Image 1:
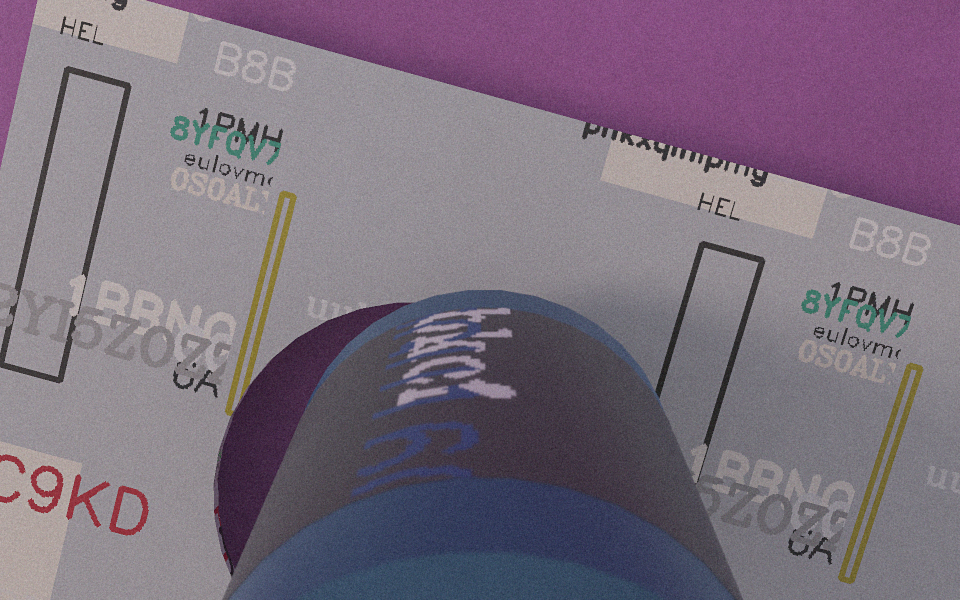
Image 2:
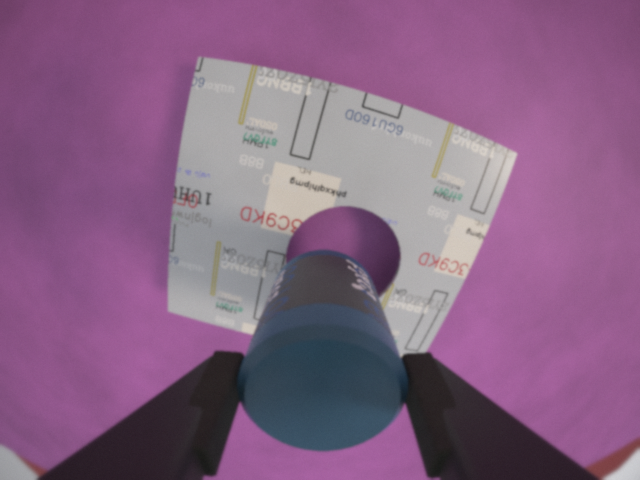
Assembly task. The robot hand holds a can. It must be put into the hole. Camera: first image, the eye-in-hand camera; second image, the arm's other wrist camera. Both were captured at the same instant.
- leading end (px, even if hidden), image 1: [484, 462]
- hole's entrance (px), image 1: [414, 502]
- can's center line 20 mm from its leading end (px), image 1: [483, 564]
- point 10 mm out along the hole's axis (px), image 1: [407, 532]
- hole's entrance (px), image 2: [343, 262]
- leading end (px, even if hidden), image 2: [323, 297]
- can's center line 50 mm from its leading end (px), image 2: [322, 393]
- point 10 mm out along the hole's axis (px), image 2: [345, 275]
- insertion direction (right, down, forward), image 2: [0.00, -0.41, 0.91]
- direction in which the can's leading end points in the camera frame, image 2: [0.01, -0.27, 0.96]
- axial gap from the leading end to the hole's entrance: 11.9 mm
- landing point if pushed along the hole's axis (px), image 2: [323, 280]
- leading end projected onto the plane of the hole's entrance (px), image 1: [485, 433]
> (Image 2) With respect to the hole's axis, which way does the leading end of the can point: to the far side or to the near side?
far side
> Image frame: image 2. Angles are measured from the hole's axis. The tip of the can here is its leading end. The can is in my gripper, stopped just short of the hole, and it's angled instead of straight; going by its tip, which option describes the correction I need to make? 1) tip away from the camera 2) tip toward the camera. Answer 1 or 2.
2
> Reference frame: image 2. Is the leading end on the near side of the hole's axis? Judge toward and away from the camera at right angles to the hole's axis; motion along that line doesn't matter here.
no
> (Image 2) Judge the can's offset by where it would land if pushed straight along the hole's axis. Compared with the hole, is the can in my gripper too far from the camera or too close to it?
It's too far from the camera.
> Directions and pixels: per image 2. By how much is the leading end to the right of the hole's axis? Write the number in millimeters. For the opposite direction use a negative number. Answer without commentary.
-8.2
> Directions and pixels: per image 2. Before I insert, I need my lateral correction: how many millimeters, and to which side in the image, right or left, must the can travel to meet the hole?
8.2 mm, right
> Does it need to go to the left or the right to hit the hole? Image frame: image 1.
left
